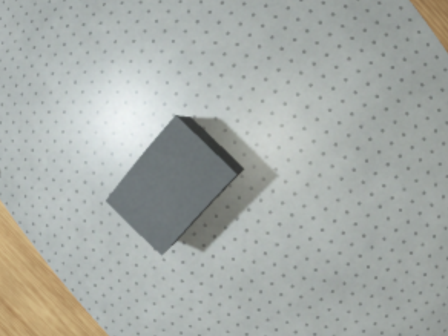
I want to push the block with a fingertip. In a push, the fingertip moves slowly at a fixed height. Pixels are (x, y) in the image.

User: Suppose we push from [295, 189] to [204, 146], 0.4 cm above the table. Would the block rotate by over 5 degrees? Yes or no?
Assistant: Yes
